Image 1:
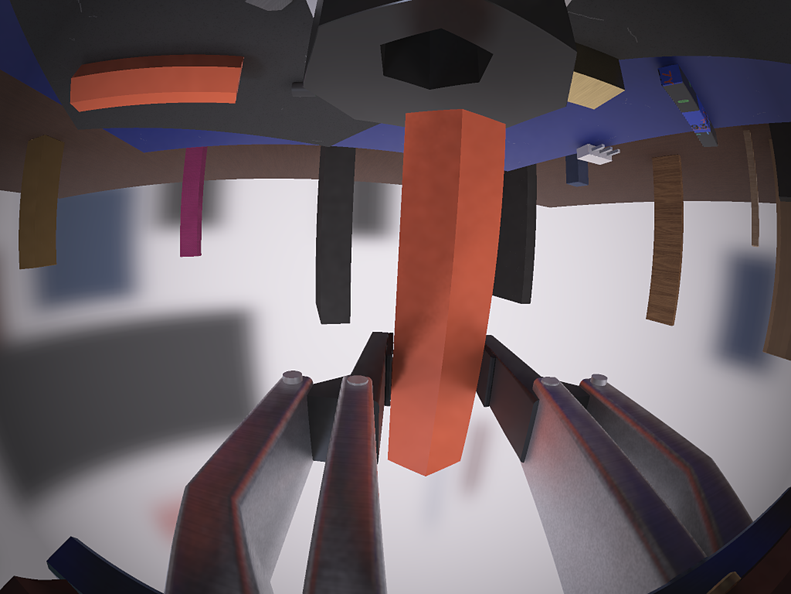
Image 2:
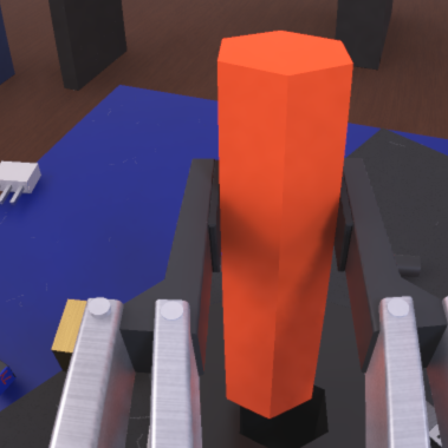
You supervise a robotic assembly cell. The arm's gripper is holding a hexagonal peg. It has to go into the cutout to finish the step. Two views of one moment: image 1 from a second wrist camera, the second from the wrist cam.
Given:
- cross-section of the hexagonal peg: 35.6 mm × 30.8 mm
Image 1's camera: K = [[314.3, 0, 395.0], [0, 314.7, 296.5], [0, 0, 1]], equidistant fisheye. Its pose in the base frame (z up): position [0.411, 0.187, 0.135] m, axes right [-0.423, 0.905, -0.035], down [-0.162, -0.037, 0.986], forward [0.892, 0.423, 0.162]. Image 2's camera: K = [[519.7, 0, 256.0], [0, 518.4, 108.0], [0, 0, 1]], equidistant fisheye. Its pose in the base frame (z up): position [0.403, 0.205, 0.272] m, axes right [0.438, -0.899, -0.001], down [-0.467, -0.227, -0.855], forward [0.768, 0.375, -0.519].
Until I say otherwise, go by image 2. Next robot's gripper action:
Swing the hexagonal peg's rear end 7° towards the camera, pivoting on its tip. Shift the hexagonal peg 7 mm right and 3 mm towards the camera. Then slide it straight in.
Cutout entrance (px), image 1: [434, 63]
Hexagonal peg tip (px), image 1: [452, 124]
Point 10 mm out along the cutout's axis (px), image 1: [434, 87]
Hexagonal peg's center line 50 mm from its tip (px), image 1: [443, 272]
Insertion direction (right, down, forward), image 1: [0.04, -0.99, -0.16]
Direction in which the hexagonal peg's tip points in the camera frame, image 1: [0.05, -0.96, -0.28]
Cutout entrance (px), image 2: [283, 411]
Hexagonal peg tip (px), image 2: [268, 380]
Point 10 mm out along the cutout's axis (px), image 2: [284, 401]
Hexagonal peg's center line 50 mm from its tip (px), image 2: [273, 288]
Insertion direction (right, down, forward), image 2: [0.00, 0.85, 0.52]
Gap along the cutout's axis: 22 mm
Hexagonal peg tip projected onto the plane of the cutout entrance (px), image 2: [267, 404]
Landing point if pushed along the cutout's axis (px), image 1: [451, 70]
